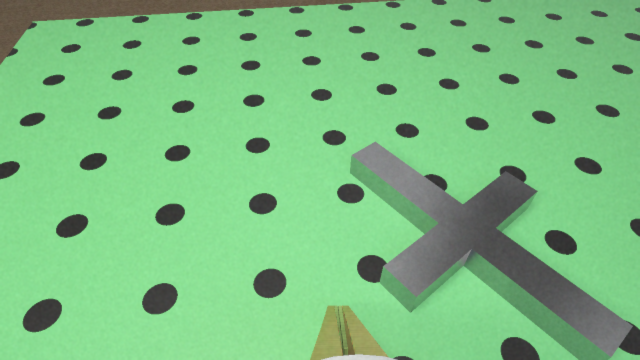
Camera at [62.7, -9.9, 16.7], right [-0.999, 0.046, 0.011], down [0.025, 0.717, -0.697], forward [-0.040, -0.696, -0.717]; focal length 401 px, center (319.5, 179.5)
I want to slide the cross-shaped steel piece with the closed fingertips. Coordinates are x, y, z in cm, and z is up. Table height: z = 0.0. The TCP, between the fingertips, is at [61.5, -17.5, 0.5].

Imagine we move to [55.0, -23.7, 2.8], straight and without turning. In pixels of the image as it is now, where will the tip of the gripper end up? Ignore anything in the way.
[459, 172]

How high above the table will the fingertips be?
2.8 cm

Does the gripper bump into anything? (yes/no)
yes
